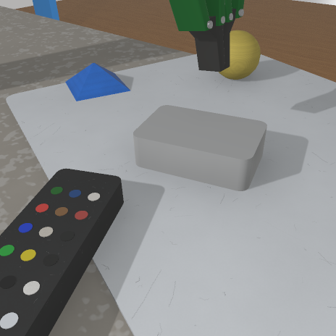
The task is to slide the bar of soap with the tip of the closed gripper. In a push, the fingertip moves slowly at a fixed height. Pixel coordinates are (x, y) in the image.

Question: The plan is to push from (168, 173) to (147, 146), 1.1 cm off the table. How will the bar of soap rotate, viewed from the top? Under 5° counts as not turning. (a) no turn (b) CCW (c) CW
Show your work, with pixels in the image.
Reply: In the image, it goes mostly up.
The center of mass is at (200, 143).
The push's line passes left of the center of mass.
Pushing up, left of the center of mass, turns it clockwise.
Answer: c
